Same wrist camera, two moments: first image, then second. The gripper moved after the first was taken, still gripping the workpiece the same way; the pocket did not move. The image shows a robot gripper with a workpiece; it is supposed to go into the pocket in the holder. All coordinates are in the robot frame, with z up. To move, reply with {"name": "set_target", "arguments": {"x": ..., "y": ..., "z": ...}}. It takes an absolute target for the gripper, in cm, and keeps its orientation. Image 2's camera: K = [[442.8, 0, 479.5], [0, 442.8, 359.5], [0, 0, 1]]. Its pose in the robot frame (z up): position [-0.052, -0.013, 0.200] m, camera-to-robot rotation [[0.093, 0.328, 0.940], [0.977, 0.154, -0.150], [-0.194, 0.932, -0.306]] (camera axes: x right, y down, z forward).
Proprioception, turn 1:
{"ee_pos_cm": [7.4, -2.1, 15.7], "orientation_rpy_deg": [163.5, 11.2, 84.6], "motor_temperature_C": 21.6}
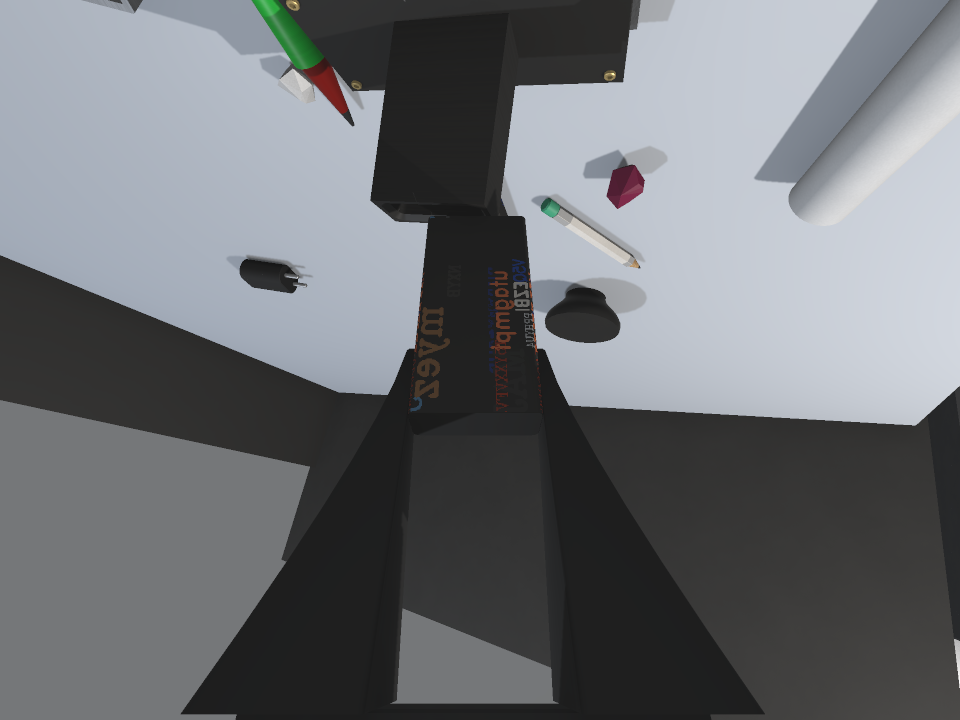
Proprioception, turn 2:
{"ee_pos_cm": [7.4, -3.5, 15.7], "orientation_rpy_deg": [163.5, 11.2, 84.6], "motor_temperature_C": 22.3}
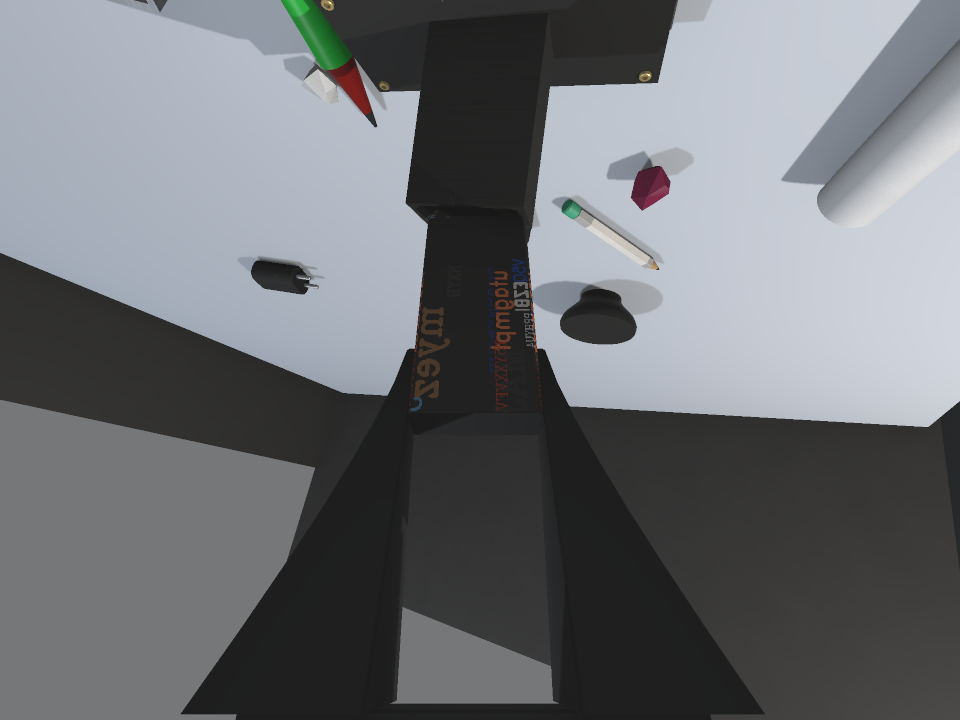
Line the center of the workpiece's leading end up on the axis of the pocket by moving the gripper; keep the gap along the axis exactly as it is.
{"name": "set_target", "arguments": {"x": 7.6, "y": -3.8, "z": 15.7}}

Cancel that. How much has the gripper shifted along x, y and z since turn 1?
[0.0, -1.4, 0.0]
